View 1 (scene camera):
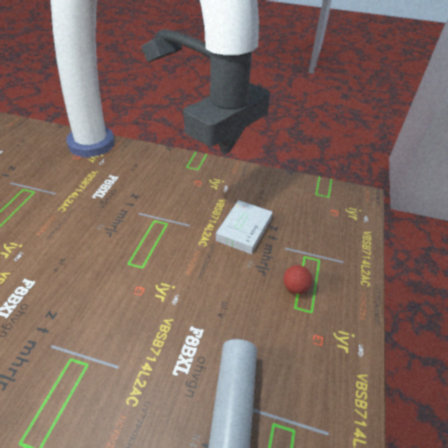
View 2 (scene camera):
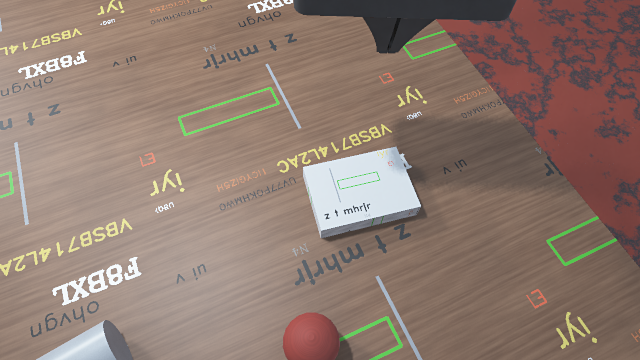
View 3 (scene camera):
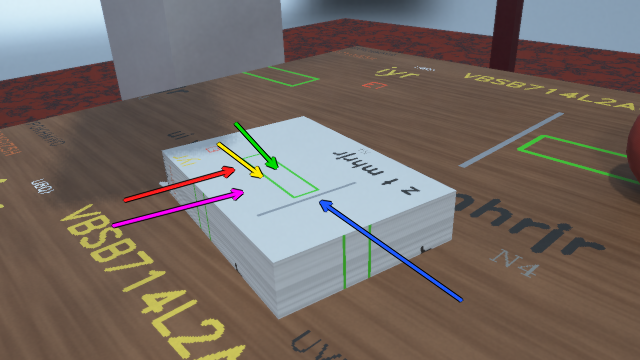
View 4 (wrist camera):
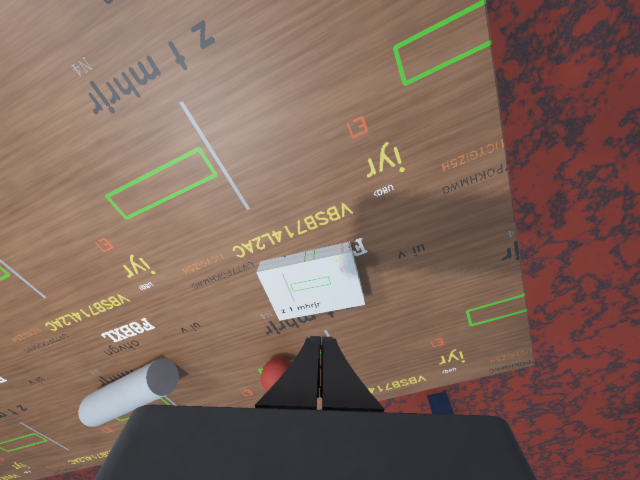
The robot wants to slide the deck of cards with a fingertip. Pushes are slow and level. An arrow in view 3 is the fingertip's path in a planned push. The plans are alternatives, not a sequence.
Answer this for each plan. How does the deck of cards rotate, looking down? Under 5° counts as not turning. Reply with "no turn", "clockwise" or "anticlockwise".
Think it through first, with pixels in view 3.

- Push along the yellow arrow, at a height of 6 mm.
Center of mass: (294, 191)
Path: (218, 144) to (260, 175)
Looking along the push, its line passes 1 mm right of the center of mass.
That leaves almost no lever to turn it.
Answer: no turn

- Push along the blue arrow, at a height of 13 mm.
Center of mass: (294, 191)
Path: (460, 300) to (321, 202)
Looking along the push, its line passes 1 mm left of the center of mass.
That leaves almost no lever to turn it.
Answer: no turn

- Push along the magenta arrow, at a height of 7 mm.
Center of mass: (294, 191)
Path: (113, 225) to (241, 192)
Looking along the push, its line passes 12 mm left of the center of mass.
Pushing on the left turns it clockwise.
Answer: clockwise
